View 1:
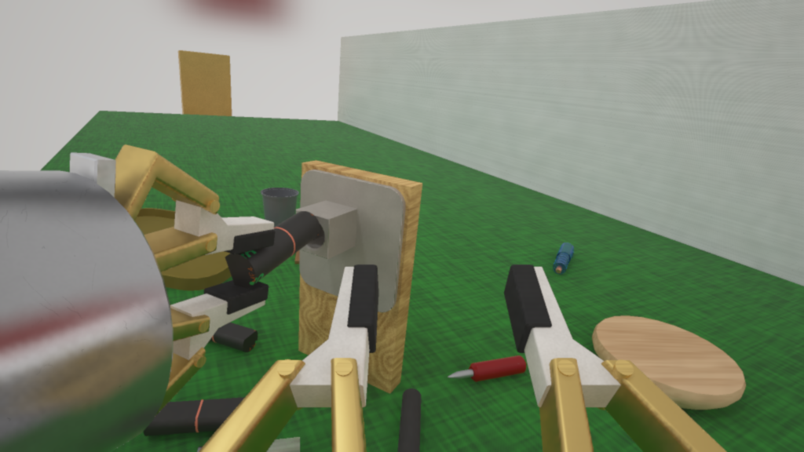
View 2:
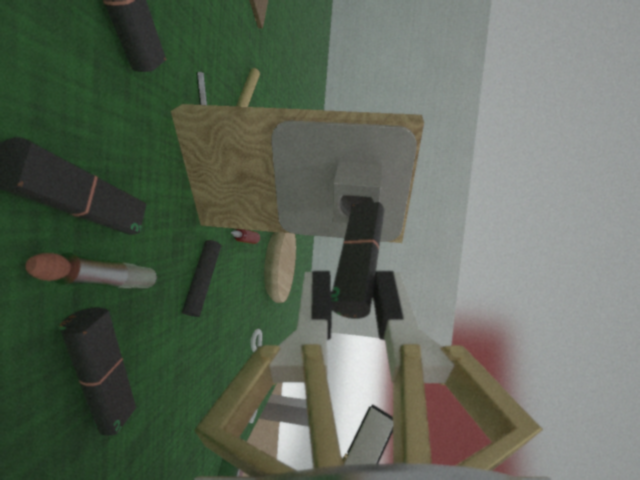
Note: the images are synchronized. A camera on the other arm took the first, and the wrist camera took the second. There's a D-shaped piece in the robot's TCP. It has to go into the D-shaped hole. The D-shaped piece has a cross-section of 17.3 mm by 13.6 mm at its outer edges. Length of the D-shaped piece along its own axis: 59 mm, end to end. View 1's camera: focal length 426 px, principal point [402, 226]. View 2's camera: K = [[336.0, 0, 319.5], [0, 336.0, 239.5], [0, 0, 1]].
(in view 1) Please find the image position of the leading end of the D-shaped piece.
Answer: [306, 225]

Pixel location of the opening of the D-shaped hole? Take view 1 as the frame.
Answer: [311, 234]

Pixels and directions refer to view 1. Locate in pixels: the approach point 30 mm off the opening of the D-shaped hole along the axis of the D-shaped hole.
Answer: [273, 249]

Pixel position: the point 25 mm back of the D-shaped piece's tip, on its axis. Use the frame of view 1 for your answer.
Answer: [281, 242]

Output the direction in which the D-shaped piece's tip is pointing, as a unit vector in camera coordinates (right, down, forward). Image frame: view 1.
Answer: [0.31, -0.35, 0.89]

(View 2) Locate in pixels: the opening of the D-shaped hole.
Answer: [355, 205]

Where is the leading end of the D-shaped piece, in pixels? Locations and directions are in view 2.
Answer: [367, 210]

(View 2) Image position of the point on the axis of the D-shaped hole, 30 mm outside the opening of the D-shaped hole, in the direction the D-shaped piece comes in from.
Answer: [351, 239]

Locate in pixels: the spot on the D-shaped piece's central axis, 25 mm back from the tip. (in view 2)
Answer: [361, 246]

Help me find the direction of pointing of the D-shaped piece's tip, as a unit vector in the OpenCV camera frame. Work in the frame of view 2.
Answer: [0.22, -0.73, 0.64]

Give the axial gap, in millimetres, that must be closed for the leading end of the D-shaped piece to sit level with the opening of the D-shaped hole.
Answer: 4.2 mm

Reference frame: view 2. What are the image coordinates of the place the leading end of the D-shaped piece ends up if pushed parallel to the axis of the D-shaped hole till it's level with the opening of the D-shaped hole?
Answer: [368, 206]

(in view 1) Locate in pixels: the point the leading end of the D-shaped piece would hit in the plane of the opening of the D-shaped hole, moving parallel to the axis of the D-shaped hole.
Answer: [311, 223]

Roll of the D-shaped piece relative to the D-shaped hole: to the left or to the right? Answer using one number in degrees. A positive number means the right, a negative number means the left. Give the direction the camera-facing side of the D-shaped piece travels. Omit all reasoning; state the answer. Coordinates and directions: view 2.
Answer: -16.0

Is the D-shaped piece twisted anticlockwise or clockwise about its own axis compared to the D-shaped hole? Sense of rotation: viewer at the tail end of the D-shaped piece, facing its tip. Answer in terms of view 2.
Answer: anticlockwise

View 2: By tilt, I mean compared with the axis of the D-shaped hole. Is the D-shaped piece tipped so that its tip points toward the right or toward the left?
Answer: Its tip points toward the right.

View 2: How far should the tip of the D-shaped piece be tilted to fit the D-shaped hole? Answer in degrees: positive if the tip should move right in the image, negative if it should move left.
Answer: -3.7°

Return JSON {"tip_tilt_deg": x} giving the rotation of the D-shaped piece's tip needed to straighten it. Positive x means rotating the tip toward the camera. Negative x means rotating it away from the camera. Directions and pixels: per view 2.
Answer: {"tip_tilt_deg": -11.3}

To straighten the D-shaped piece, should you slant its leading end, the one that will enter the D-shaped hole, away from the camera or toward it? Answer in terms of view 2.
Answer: away
